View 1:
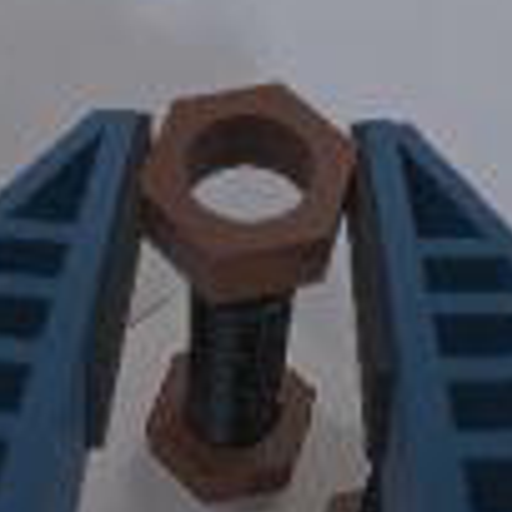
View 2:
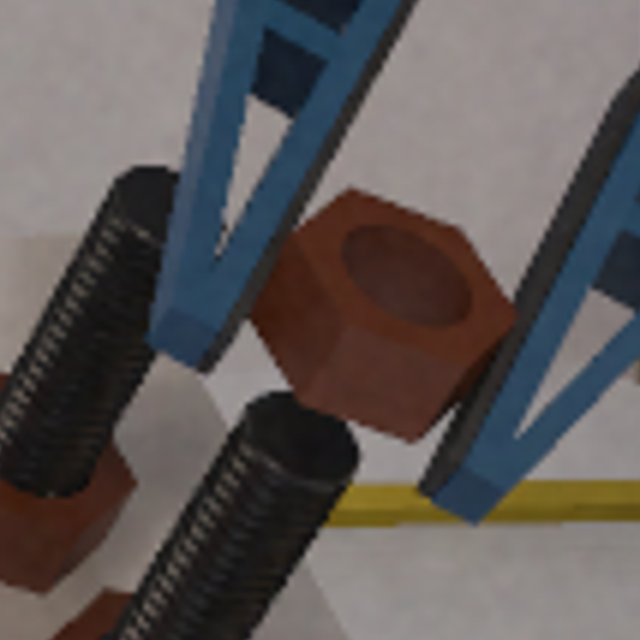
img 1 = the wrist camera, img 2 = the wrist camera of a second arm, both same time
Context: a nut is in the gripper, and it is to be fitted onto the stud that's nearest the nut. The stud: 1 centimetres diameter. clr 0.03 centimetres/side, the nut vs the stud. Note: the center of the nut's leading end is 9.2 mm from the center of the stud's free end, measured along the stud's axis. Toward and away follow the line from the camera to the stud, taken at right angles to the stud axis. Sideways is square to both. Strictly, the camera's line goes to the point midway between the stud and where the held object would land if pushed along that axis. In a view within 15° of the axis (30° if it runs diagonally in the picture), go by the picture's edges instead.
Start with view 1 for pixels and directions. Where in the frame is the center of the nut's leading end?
(246, 217)
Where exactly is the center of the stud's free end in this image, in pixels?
(243, 270)
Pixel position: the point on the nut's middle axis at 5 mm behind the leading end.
(247, 188)
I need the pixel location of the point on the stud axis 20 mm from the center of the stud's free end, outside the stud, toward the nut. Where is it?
(253, 145)
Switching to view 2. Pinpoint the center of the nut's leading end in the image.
(355, 355)
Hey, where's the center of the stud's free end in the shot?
(304, 435)
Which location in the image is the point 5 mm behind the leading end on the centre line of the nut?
(385, 308)
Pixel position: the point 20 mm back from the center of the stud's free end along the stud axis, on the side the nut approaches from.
(416, 255)
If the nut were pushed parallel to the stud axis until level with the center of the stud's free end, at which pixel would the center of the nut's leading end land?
(305, 436)
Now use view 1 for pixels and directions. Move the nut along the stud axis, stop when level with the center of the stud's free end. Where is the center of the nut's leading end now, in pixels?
(242, 271)
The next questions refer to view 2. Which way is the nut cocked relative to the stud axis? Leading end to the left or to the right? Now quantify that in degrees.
1 deg left
